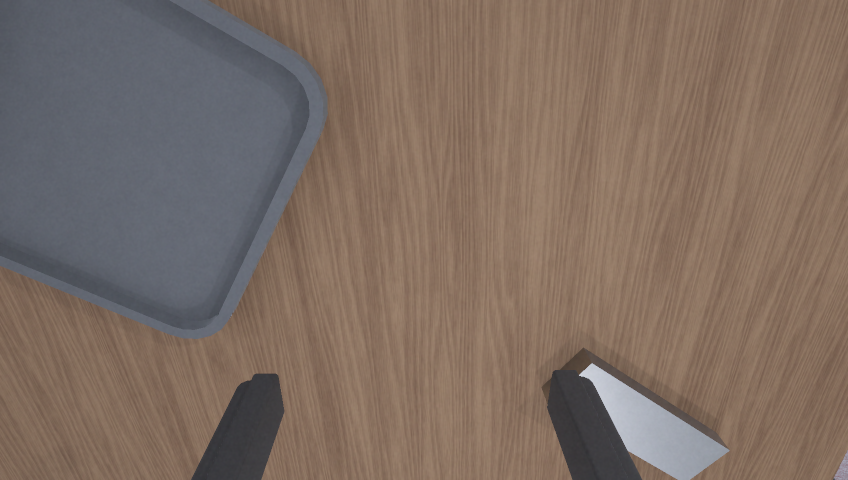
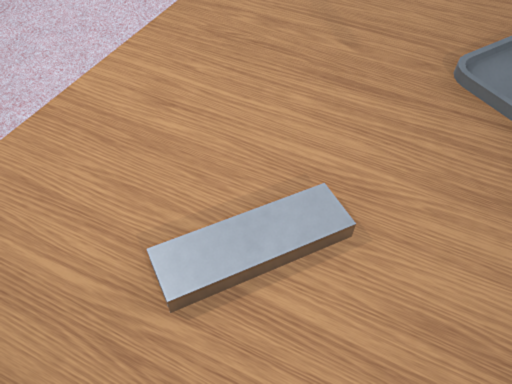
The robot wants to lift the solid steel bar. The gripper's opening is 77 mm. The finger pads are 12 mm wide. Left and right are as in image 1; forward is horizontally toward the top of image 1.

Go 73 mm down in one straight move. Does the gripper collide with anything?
No
